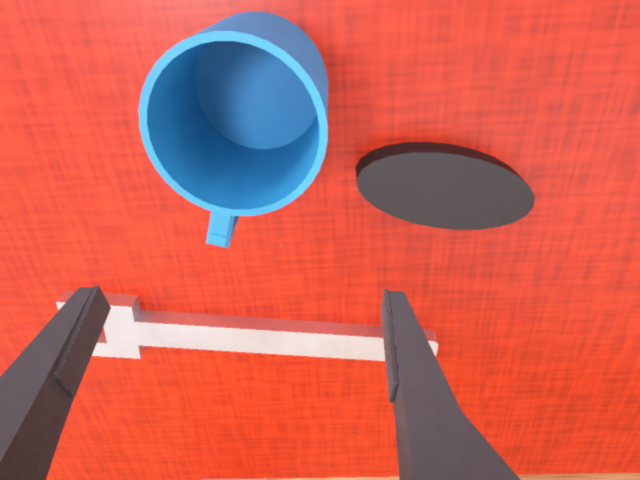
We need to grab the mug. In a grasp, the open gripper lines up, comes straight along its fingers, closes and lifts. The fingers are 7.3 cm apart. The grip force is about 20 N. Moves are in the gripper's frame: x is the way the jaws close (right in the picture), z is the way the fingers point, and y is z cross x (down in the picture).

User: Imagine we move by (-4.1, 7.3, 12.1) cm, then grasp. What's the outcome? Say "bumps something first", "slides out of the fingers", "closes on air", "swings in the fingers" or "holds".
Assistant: holds

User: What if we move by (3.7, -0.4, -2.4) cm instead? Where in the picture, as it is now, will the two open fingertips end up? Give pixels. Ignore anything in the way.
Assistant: (228, 375) and (561, 380)

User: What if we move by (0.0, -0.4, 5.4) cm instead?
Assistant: (155, 161) and (371, 163)

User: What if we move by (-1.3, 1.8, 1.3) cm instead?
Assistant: (97, 296) and (330, 299)
